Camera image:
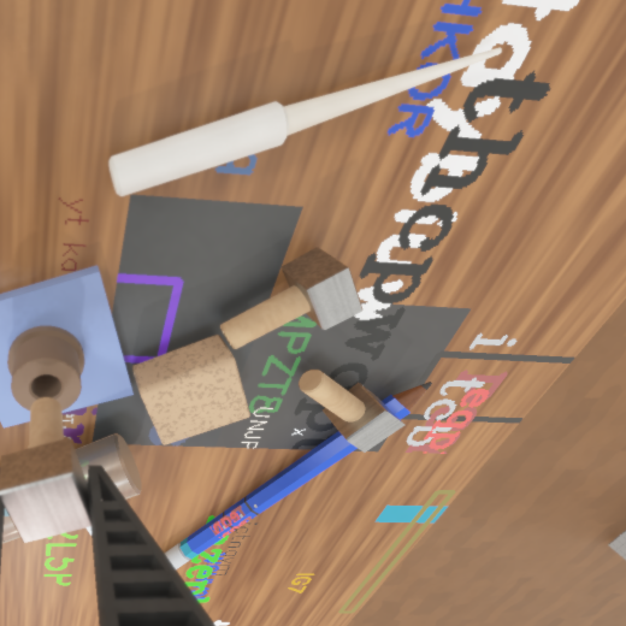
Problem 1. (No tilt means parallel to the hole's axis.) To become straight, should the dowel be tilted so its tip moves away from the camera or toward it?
It should be tilted so its tip moves toward the camera.
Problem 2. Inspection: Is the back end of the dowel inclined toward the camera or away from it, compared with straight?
The back end is inclined 5° toward the camera.
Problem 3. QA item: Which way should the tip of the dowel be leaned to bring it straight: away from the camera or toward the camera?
The tip should be leaned 5° toward the camera.
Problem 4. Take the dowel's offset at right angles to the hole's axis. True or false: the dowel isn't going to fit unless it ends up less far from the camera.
True
